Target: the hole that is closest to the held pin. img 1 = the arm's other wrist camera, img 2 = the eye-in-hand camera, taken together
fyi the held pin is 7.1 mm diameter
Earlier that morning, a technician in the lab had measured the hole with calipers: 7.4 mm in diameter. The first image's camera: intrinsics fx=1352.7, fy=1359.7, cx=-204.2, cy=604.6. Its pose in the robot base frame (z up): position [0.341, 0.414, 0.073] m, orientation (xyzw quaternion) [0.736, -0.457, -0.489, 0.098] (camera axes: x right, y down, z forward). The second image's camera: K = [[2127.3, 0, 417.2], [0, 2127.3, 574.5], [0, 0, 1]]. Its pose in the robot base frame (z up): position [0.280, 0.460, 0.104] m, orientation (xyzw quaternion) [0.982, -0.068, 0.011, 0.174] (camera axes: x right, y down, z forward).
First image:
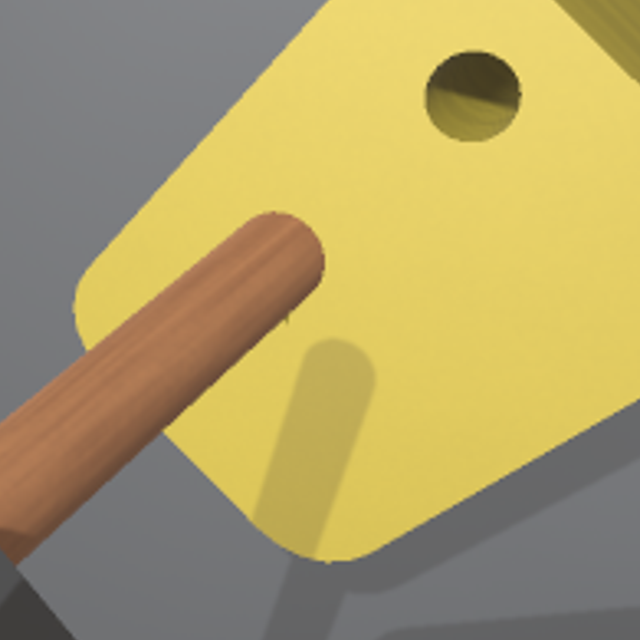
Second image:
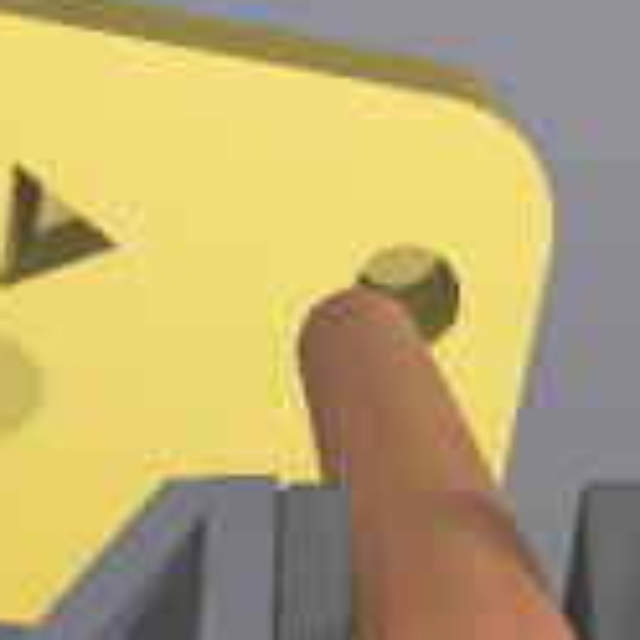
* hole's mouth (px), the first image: (471, 97)
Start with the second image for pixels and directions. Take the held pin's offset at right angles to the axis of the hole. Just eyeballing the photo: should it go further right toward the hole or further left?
It should go further right.
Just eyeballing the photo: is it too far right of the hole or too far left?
It's too far left.
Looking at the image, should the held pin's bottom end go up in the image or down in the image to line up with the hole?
down
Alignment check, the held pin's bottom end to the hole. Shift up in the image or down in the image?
down
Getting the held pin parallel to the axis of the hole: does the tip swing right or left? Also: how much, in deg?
3° right
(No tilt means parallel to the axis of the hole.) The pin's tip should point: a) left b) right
b
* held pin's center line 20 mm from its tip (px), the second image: (387, 430)
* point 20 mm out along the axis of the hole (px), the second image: (420, 370)
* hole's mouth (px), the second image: (406, 298)
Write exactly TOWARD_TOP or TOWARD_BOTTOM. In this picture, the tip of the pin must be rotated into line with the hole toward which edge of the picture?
TOWARD_TOP
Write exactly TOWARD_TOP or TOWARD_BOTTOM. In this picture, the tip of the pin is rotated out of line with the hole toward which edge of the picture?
TOWARD_BOTTOM
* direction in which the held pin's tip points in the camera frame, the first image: [0.65, -0.54, 0.53]
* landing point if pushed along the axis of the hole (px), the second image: (352, 260)
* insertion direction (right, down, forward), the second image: [-0.05, -0.34, 0.94]
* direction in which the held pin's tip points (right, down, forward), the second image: [-0.09, -0.30, 0.95]
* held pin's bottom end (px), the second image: (359, 349)
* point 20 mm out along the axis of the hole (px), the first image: (367, 209)
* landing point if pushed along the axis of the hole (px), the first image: (416, 116)
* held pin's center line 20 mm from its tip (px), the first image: (136, 381)
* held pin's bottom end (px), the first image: (277, 258)
